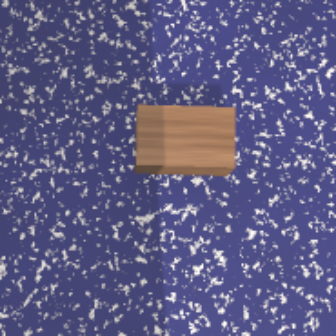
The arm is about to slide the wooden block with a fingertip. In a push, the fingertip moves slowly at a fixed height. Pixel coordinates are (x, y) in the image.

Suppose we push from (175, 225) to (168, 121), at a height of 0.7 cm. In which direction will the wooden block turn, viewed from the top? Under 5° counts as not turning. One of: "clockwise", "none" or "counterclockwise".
clockwise

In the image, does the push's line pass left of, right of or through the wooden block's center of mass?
Left of it

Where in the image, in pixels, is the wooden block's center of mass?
(183, 141)

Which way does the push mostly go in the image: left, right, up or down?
up
